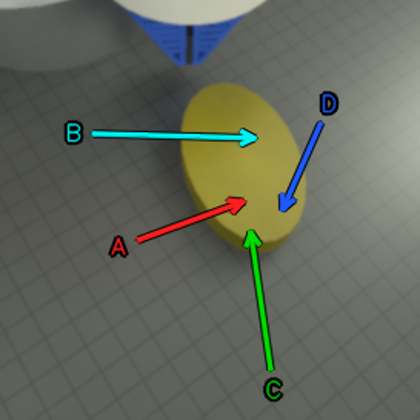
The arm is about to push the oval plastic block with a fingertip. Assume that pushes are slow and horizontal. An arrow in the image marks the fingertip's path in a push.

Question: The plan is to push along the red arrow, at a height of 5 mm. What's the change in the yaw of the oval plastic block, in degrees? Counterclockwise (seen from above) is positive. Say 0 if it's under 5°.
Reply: 29
